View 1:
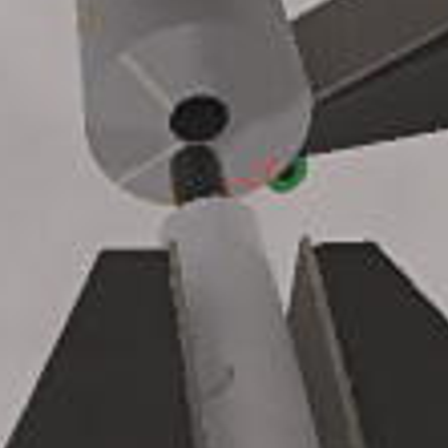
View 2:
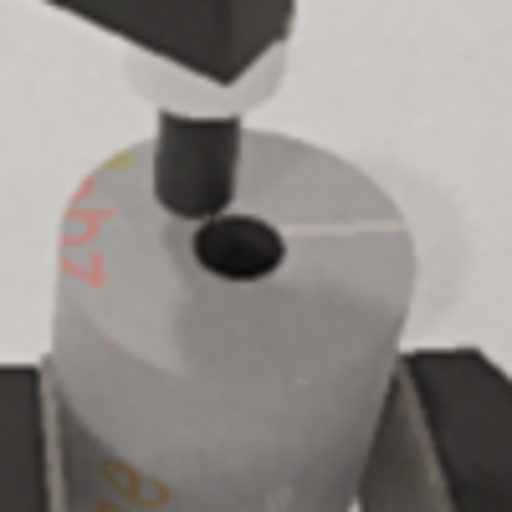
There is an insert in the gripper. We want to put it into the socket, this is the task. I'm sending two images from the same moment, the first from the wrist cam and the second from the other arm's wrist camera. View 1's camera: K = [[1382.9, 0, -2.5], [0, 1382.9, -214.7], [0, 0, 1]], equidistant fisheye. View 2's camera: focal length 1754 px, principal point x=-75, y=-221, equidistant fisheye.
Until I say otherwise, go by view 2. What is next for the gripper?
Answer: Swing the insert's tail end 2° right, pivoting on its leading end. Shift the insert 3 mm right and 2 mm to the near side. Then slide it straight in.
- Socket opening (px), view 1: x=199, y=119
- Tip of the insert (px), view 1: x=194, y=164
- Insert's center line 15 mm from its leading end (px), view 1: x=221, y=294
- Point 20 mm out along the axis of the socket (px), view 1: x=231, y=287
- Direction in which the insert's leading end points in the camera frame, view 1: [-0.02, -0.41, 0.91]
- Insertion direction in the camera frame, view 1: [0.01, -0.38, 0.93]
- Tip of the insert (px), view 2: x=194, y=191
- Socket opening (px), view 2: x=238, y=247
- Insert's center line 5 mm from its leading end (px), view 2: x=200, y=119
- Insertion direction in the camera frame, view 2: [0.00, 0.86, 0.51]
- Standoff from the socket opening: 2 mm
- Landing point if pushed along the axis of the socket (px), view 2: x=190, y=217
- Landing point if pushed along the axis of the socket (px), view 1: x=192, y=150
